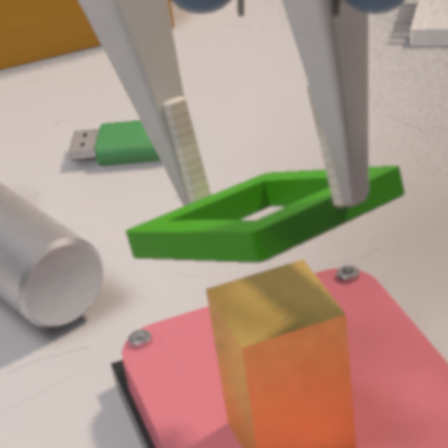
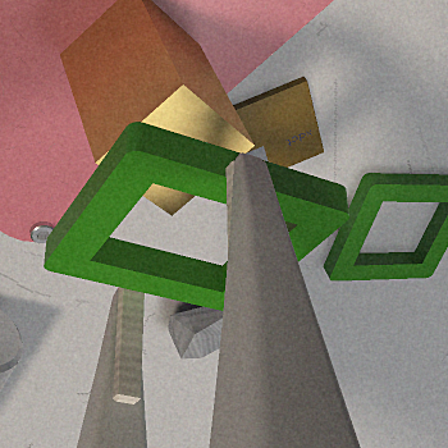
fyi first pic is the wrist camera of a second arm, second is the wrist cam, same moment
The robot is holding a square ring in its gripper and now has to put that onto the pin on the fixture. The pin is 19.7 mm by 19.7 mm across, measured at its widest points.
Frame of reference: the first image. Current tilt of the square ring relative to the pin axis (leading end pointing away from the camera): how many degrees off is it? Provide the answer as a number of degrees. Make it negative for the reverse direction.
-20
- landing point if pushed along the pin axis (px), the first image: (275, 295)
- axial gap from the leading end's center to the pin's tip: 15 mm

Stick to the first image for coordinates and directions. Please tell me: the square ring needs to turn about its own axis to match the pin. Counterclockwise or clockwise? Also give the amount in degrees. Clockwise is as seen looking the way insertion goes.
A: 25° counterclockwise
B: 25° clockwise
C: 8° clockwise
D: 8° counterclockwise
B

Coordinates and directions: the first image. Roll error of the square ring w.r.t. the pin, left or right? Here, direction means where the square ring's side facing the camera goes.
right
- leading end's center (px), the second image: (191, 214)
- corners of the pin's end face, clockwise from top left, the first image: (205, 288), (303, 258), (346, 314), (241, 347)
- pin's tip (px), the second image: (177, 154)
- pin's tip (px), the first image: (274, 301)
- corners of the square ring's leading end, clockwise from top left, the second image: (131, 117), (350, 186), (236, 288), (43, 241)
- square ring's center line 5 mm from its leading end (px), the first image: (260, 199)
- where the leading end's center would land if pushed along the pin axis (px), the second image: (166, 157)
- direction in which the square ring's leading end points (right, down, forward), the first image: [0.24, 0.93, 0.26]
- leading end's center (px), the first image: (267, 226)
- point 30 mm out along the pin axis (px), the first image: (256, 157)

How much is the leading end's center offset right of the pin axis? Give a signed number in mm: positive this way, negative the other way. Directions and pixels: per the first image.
0
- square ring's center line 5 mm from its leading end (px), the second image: (191, 242)

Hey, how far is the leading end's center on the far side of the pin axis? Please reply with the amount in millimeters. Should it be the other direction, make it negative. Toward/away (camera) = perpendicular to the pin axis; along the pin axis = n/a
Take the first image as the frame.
2

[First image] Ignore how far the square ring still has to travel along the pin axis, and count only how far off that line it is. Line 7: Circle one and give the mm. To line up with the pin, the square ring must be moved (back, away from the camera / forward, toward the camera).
Forward, toward the camera, 2 mm

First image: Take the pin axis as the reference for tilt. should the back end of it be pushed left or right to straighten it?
right

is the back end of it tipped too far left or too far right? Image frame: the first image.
left
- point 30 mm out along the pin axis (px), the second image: (231, 278)
